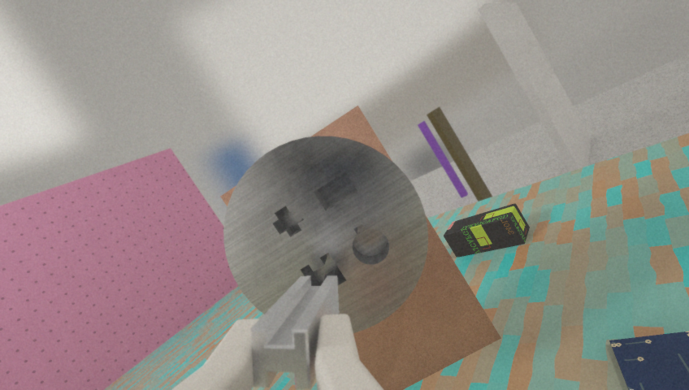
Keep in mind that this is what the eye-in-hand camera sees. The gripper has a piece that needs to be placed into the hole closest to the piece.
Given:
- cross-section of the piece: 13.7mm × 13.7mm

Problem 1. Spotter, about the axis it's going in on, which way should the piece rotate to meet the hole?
Counterclockwise

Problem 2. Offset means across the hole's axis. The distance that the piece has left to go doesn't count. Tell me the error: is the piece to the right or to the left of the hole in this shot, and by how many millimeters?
To the right, 1.0 millimeters

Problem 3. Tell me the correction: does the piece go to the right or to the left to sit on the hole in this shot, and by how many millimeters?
To the left, 1.0 millimeters

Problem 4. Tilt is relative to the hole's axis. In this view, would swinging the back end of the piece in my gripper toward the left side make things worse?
Yes

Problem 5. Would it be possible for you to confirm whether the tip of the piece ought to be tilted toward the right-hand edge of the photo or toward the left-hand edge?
It ought to be tilted toward the left-hand edge.

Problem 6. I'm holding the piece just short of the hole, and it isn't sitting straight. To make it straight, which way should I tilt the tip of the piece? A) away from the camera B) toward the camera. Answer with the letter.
B
